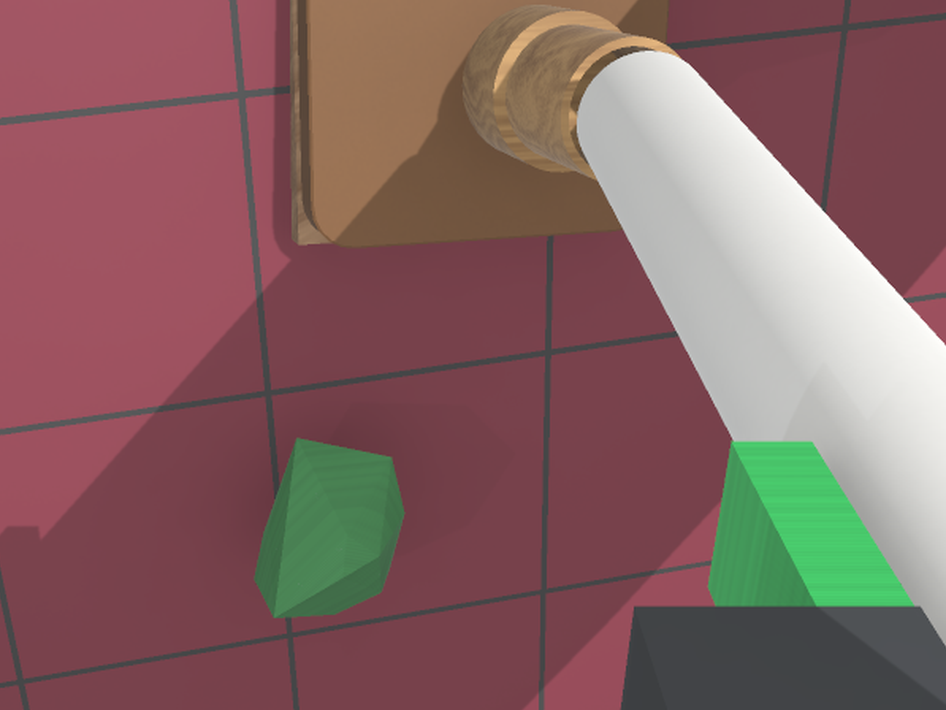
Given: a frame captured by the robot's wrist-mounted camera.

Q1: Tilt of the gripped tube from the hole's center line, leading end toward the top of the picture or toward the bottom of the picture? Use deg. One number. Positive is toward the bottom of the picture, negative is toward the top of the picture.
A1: -11
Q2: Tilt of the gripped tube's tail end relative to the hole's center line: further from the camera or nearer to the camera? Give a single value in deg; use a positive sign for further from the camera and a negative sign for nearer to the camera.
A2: -10
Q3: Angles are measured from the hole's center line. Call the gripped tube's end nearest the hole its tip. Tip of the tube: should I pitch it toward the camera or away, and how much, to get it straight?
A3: Toward, 10°
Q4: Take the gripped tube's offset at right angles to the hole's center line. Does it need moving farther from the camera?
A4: Yes.
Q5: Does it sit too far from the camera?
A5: No.
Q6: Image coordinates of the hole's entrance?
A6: (628, 112)
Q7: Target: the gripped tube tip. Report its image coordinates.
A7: (642, 118)
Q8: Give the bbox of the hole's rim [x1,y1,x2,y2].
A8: [569, 46, 687, 176]
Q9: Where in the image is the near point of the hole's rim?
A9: (573, 94)
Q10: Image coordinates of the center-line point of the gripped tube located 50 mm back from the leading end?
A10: (732, 247)
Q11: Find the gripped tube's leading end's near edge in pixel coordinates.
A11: (582, 97)
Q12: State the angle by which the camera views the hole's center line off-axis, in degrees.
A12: 25°
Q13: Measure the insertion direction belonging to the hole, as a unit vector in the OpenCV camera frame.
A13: [-0.21, -0.39, 0.90]
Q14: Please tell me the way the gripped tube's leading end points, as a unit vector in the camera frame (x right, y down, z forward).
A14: [0.00, -0.51, 0.86]
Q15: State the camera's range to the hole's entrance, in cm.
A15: 21.5 cm
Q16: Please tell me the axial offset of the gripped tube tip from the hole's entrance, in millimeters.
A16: 11.3 mm
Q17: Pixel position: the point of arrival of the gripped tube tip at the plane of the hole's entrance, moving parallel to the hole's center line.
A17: (610, 108)
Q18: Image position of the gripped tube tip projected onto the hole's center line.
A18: (662, 123)
